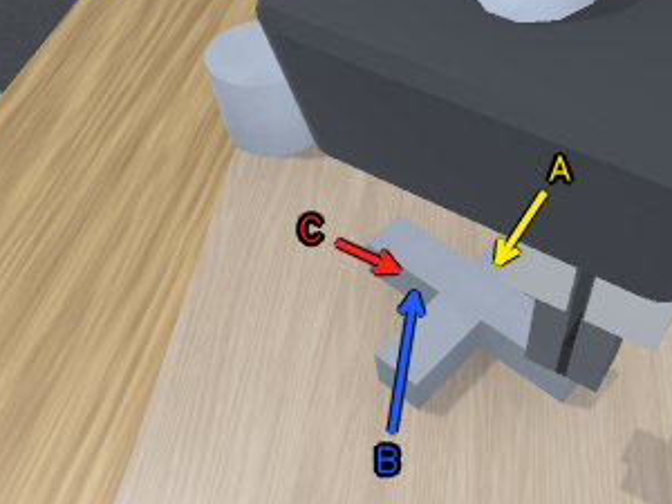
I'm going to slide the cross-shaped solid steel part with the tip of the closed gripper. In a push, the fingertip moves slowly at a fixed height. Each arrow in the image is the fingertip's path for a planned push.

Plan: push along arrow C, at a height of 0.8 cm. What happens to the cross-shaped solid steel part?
It slides along with almost no turn.

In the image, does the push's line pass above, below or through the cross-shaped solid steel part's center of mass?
Through it

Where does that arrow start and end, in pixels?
From (338, 243) to (396, 269)
